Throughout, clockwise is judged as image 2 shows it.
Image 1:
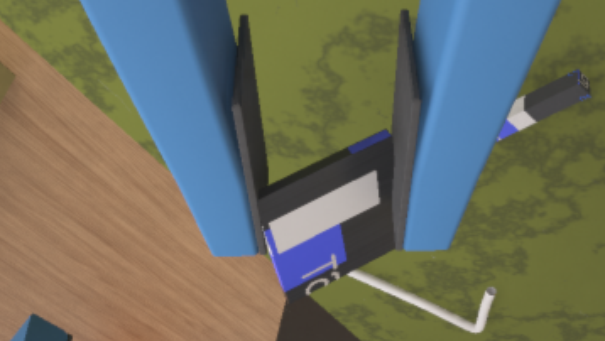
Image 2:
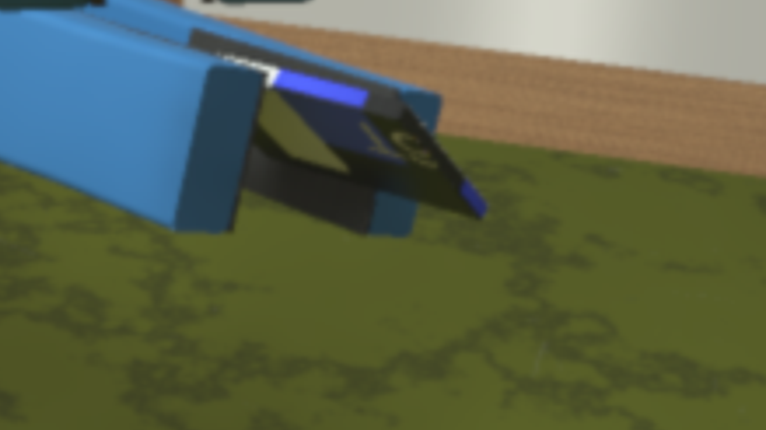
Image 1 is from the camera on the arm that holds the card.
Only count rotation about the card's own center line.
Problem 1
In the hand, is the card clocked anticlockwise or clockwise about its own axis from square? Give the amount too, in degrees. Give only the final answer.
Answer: clockwise, 27 degrees
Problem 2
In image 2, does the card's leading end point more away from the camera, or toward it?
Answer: toward
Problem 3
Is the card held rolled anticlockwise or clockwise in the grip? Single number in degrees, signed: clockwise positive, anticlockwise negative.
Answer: 27
